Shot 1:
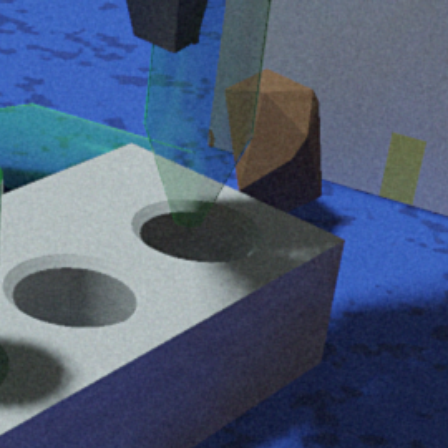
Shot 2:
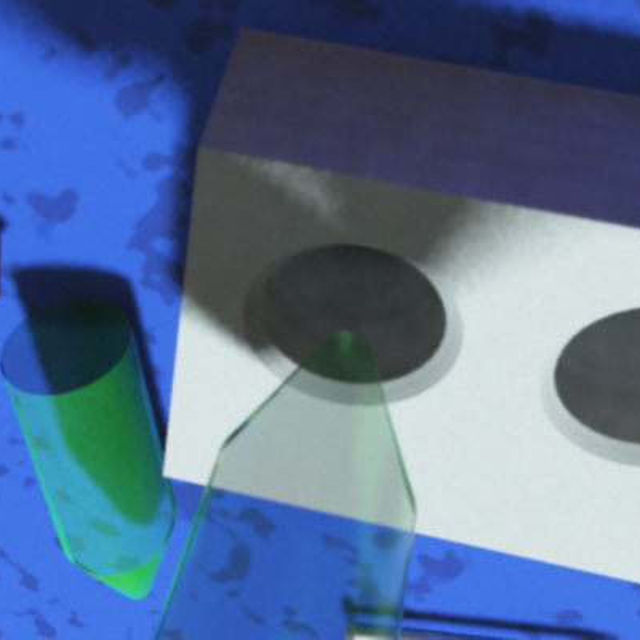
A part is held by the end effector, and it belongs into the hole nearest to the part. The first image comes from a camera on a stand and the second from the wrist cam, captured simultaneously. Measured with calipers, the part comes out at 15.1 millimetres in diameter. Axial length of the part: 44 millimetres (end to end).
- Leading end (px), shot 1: (187, 222)

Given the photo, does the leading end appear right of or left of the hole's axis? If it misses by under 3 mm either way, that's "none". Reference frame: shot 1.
none
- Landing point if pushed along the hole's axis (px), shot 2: (349, 343)
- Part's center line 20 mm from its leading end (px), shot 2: (293, 572)
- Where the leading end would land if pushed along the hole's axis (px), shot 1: (187, 225)
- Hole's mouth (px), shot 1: (197, 229)
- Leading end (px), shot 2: (348, 346)

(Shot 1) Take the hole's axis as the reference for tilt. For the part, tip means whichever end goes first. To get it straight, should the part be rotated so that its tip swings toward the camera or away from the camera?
Away from the camera

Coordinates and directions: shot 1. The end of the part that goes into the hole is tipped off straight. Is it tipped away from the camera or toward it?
toward
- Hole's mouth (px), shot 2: (350, 328)
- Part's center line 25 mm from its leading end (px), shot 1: (208, 45)
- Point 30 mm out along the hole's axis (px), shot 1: (224, 23)
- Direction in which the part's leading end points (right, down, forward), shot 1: [-0.12, 0.90, 0.43]

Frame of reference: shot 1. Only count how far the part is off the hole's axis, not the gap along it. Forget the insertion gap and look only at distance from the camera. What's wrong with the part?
Too far from the camera.

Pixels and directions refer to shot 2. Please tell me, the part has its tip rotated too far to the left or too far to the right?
Too far to the right.

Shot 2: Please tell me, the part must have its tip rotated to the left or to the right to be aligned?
To the left.
